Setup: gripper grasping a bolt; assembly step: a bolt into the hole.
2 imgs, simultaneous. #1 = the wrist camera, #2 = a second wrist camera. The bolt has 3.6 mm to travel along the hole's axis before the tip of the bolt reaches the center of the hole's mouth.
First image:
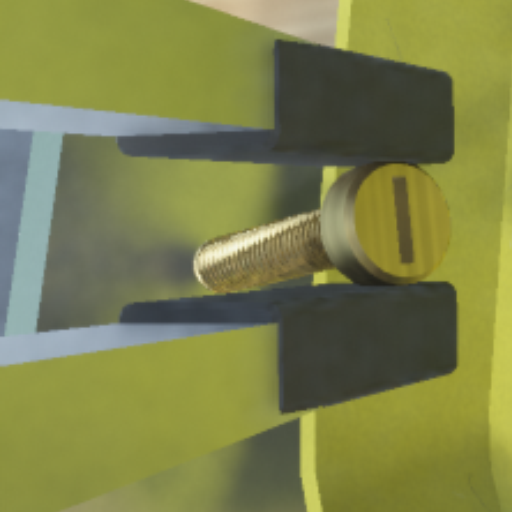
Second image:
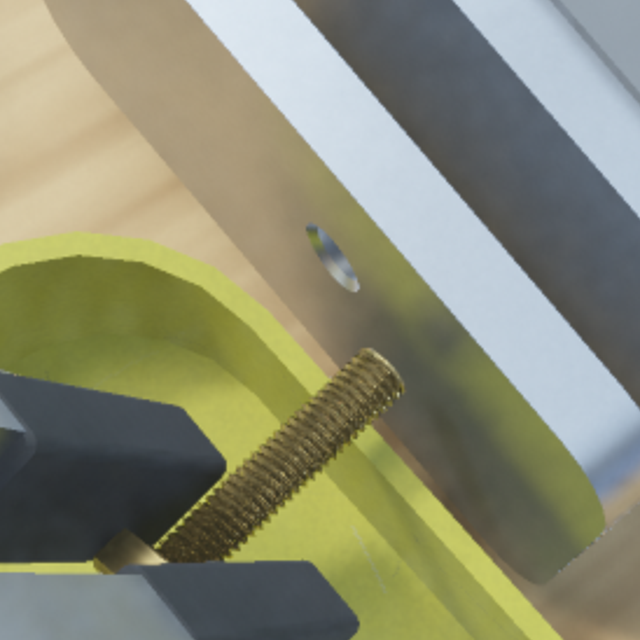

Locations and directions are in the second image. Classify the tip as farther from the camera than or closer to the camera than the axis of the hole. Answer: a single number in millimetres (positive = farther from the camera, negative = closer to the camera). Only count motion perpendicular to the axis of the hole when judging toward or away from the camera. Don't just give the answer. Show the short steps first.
The second image: tip at (384, 369), hole at (332, 258)
The first image: tip at (219, 265), hole at (199, 383)
Let g be the gap along the axis, d the offset away from the second image's camera, and s the offset downward in the second image
s ≈ 11.5 mm
In the second image it looks 2.2 mm out along the axis: 0.96 g + 0.27 d - 0.01 s = 2.2
In the first image it looks 0.1 mm out along the axis: 0.46 g + 0.87 d + 0.19 s = 0.1
Solving: g = 3.6 mm, d = -4.3 mm
=> -4.3
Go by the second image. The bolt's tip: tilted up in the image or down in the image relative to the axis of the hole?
Up
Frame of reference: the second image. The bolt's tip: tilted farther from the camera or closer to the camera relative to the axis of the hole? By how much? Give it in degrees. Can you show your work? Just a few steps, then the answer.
If it were straight, the bolt would be seen about 75° from end-on
It's seen about 74° from end-on
Its rear end leans 75 - 74 = 1° closer to the camera, so its tip points farther from the camera
=> Farther, 1°
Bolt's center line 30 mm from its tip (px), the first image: (389, 223)
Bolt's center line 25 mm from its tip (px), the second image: (193, 551)
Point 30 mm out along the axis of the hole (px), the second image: (75, 439)
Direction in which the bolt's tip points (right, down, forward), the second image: [0.66, -0.70, 0.29]
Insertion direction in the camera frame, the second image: [0.73, -0.61, 0.29]
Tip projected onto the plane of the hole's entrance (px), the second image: (413, 348)
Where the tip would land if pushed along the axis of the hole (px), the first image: (202, 266)
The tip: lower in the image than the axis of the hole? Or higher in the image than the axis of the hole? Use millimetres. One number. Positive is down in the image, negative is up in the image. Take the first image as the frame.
-12.3
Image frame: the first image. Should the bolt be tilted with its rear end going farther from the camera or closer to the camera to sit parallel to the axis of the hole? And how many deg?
0°
